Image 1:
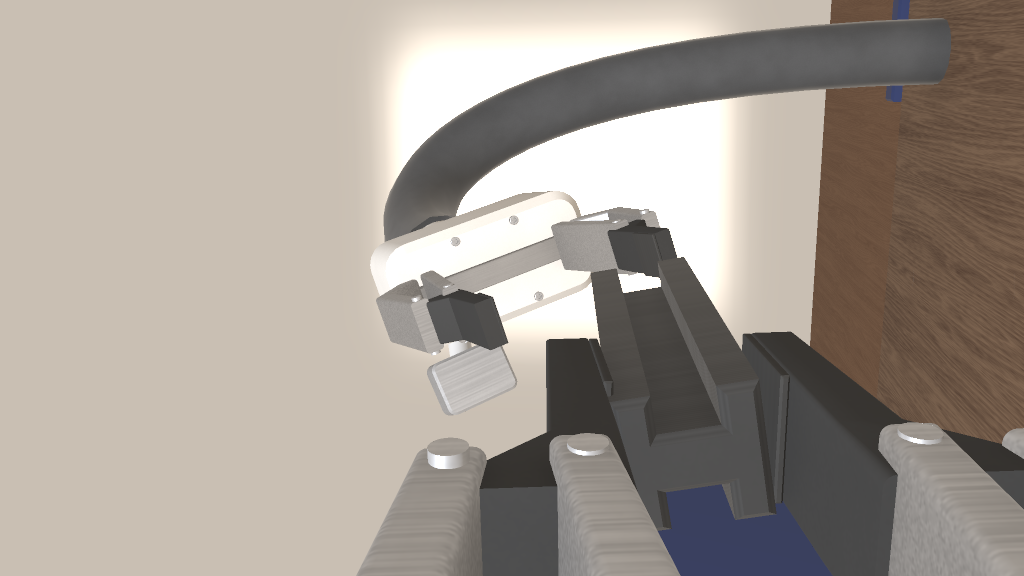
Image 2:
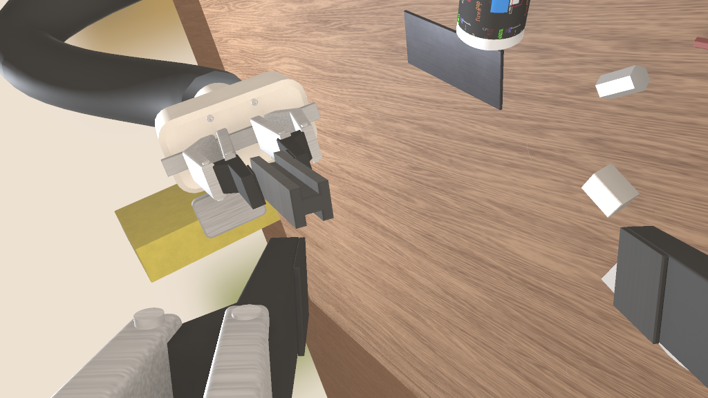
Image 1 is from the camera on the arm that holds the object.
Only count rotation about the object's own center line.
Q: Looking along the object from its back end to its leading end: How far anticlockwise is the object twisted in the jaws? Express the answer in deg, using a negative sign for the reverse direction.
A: 9.4
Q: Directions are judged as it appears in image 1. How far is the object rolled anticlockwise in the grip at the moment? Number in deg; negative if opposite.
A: 9.4
